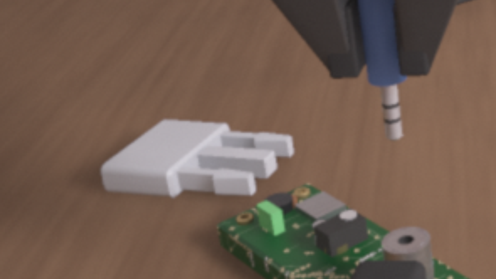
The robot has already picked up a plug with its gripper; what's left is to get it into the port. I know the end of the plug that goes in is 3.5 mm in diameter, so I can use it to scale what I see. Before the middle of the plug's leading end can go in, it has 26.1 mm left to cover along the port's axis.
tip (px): (394,137)
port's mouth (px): (406,240)
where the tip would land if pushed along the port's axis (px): (406,240)
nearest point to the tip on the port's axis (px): (394,137)
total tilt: 0°
